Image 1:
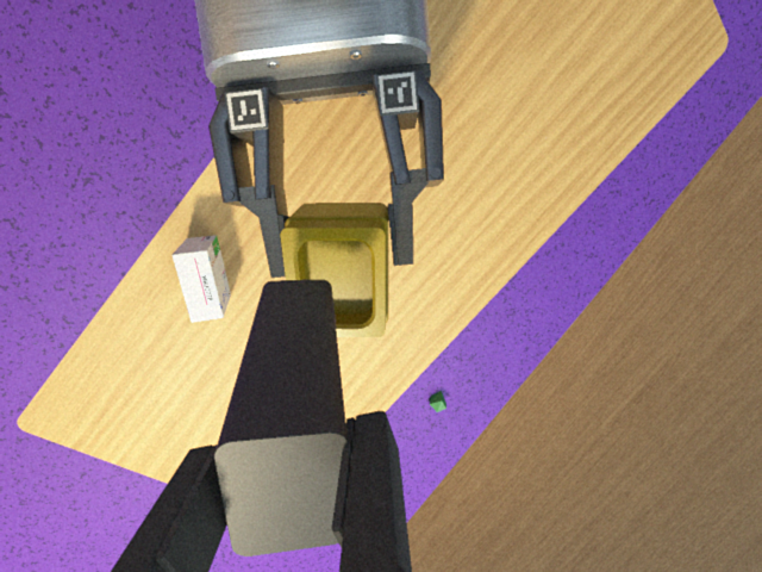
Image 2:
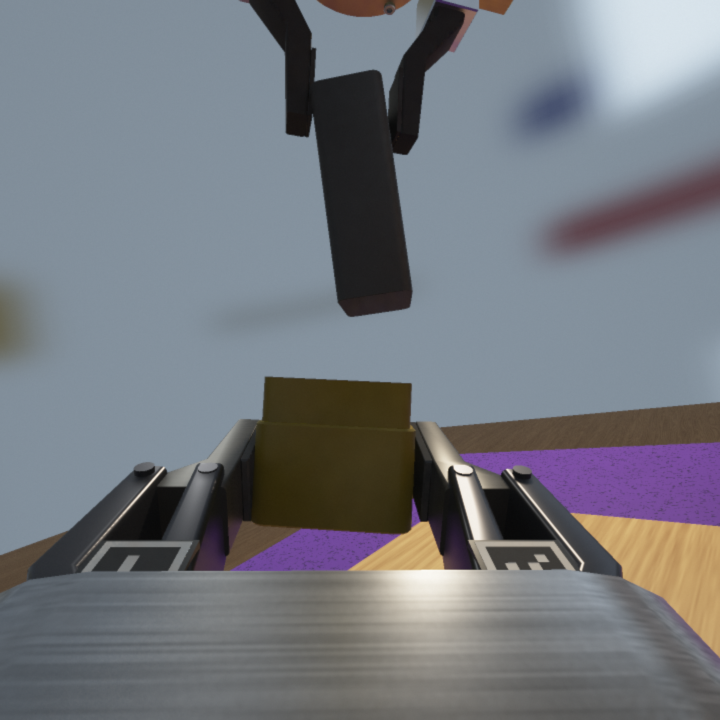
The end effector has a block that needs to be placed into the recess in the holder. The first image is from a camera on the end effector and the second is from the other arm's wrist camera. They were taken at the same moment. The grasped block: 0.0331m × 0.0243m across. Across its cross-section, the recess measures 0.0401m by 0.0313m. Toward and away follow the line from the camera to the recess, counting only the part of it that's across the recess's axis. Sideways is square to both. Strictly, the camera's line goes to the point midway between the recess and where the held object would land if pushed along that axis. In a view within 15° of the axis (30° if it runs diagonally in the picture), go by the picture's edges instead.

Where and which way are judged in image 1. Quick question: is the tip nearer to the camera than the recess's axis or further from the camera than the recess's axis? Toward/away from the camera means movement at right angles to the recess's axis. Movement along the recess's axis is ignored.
further

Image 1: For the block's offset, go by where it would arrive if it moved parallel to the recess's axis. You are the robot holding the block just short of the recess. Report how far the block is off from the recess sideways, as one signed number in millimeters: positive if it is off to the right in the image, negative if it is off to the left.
-8.7 mm

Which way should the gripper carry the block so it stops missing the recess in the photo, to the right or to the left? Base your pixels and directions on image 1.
It should carry it to the right.

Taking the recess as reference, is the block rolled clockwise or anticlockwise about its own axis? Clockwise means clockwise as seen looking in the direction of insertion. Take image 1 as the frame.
clockwise

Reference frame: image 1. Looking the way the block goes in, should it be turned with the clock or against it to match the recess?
Against it

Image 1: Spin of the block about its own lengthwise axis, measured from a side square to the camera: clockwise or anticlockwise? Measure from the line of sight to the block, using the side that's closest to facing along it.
anticlockwise

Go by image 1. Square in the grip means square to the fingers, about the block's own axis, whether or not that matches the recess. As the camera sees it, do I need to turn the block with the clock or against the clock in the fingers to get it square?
against

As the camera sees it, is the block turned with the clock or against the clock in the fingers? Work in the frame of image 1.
with

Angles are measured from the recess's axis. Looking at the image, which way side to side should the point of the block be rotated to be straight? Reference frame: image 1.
Right

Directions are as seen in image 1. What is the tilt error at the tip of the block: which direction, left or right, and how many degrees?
Left, 10°

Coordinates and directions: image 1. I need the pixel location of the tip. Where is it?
(299, 320)

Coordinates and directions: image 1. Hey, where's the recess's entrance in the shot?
(335, 286)

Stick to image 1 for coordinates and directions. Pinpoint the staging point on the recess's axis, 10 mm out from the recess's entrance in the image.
(332, 296)

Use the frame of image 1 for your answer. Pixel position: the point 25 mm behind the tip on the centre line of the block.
(296, 360)

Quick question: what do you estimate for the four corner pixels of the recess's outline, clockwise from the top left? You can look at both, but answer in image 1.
(295, 241), (371, 241), (372, 326), (304, 326)

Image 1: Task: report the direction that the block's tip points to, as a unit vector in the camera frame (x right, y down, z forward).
[-0.16, -0.41, 0.90]

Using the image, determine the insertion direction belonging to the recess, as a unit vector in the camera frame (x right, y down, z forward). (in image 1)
[0.02, -0.41, 0.91]

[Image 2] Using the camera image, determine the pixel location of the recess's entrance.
(344, 380)

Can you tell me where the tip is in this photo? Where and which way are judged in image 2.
(377, 305)

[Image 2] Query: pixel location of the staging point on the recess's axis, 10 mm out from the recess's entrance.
(345, 351)

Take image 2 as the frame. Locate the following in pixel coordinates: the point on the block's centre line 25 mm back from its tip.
(367, 236)

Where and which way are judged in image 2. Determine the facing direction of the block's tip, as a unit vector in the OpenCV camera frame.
[0.13, 0.99, -0.06]

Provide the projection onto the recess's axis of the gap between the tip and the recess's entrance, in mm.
27.1

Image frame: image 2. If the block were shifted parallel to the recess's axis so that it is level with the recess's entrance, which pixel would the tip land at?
(373, 382)

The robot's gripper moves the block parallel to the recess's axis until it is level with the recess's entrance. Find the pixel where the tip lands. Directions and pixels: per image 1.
(312, 289)

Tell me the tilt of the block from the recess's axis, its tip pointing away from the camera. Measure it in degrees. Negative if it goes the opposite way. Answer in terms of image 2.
-1
